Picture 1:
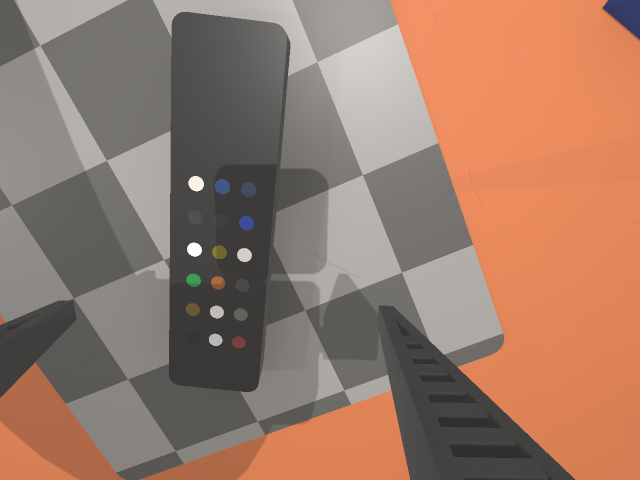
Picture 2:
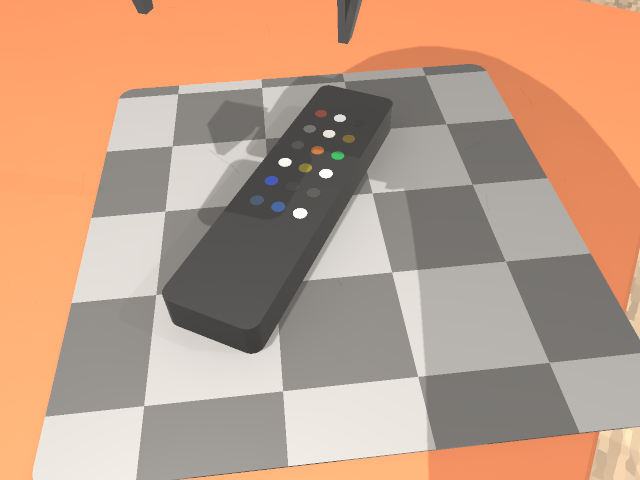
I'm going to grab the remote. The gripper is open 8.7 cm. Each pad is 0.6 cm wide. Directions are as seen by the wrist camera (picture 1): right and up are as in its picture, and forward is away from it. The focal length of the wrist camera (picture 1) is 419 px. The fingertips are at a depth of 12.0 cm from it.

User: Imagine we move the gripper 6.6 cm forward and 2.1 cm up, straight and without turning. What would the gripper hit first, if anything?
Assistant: Nothing

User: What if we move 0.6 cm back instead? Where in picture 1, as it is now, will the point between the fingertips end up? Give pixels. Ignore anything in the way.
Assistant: (222, 318)

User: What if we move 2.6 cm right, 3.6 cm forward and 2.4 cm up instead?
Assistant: (316, 230)
